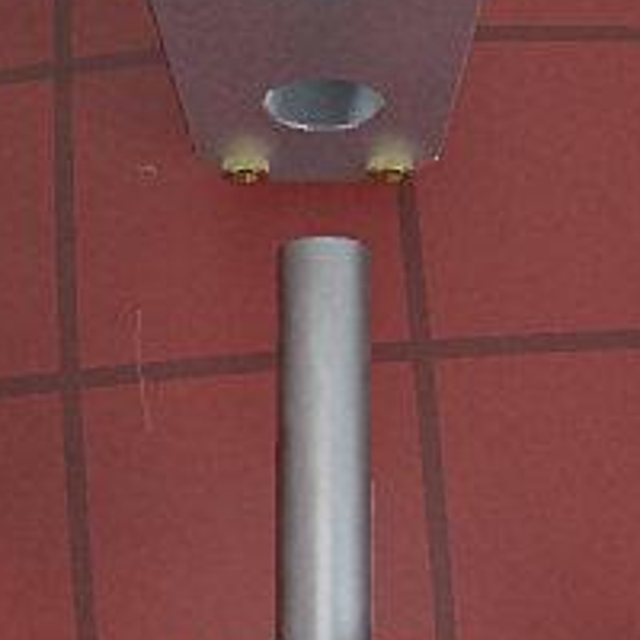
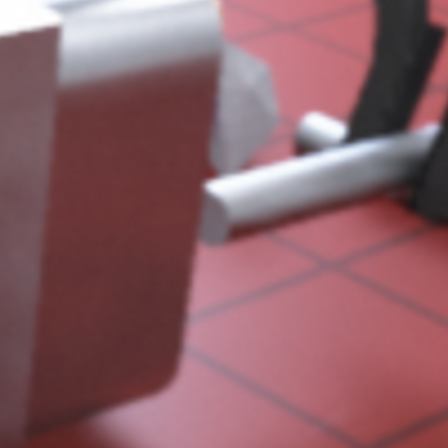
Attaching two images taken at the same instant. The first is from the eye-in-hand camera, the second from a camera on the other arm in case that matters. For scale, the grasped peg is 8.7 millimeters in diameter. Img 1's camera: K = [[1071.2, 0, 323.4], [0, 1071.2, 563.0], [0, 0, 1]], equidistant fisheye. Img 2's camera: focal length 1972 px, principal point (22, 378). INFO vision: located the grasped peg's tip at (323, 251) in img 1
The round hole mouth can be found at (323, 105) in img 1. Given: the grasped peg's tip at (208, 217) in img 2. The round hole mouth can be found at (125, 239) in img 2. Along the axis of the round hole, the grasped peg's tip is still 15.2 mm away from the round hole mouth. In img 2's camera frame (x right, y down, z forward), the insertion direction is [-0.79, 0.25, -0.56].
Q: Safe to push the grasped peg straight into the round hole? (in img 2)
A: Yes. It's lined up and straight, so guide it straight in.
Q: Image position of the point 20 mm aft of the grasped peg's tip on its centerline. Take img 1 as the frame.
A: (323, 463)
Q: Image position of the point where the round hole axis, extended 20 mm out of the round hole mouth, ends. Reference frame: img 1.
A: (323, 300)
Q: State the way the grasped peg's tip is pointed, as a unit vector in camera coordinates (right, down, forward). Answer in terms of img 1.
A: [0.00, -1.00, 0.02]
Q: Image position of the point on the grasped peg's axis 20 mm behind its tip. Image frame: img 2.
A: (309, 189)
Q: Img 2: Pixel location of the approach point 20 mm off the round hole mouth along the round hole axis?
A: (233, 210)
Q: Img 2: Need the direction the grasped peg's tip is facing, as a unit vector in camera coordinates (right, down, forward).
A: [-0.79, 0.25, -0.56]
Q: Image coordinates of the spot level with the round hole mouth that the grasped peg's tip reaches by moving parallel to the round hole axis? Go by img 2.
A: (125, 239)
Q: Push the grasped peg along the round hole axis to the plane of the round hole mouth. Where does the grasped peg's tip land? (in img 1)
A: (323, 105)
